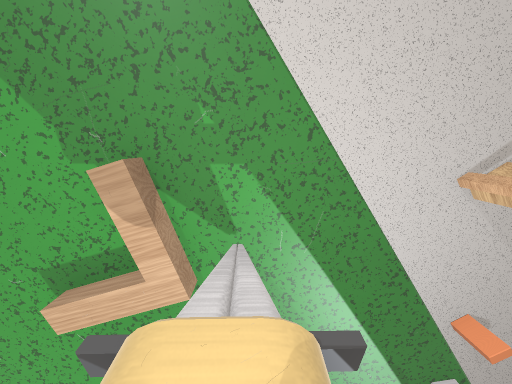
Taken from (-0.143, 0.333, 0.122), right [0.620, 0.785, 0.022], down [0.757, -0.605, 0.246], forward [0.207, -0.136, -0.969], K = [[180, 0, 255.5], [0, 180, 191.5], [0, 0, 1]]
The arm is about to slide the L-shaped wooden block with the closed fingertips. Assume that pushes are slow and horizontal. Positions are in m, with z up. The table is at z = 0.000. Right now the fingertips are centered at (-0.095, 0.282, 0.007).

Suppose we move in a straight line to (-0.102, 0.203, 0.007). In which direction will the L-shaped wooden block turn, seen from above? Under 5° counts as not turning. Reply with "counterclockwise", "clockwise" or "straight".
clockwise

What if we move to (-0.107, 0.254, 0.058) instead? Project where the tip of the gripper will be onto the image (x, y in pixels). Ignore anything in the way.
(162, 326)

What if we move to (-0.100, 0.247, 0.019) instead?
(190, 279)
